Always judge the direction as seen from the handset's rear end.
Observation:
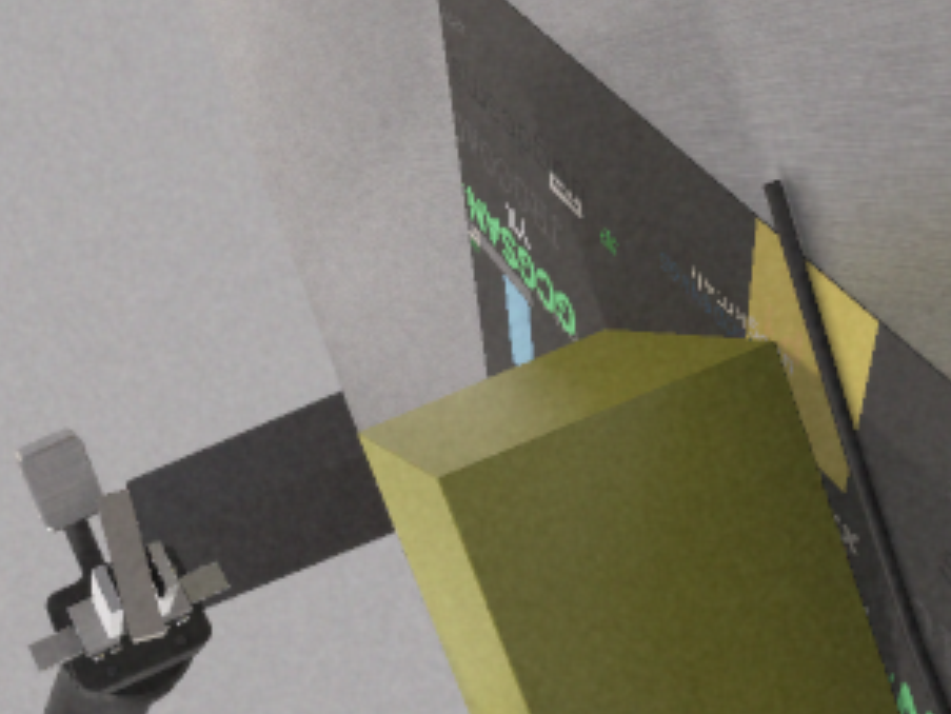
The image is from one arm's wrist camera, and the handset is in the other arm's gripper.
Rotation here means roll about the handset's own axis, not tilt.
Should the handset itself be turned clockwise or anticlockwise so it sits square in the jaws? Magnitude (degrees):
clockwise, 10°

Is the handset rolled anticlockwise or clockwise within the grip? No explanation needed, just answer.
anticlockwise
